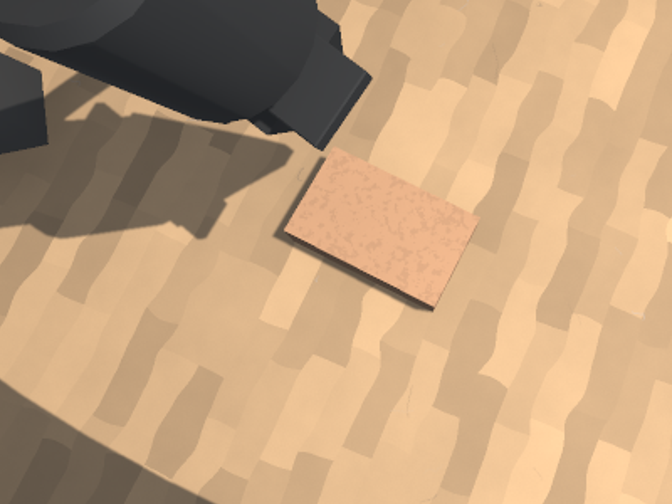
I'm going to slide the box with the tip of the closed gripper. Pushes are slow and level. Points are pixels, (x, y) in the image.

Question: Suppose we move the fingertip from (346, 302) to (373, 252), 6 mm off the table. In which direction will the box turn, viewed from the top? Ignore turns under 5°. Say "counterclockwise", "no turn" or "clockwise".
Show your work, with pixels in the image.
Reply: In the image, it goes mostly up.
The center of mass is at (383, 229).
The push's line passes through the center of mass.
Pushing up, through the center of mass, slides it with almost no turn.
Answer: no turn
